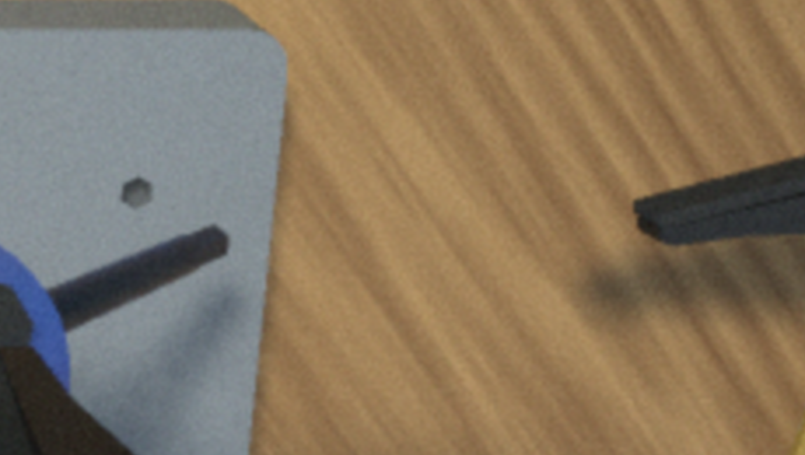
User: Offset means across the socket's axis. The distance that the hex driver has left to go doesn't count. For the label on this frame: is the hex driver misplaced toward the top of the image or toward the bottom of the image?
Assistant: Top
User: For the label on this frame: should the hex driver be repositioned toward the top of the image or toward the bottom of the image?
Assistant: Bottom
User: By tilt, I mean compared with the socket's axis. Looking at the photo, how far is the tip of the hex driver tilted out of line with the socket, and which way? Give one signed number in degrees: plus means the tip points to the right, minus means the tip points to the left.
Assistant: 32°
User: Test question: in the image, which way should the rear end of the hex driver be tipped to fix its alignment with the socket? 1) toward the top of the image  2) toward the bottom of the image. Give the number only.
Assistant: 2
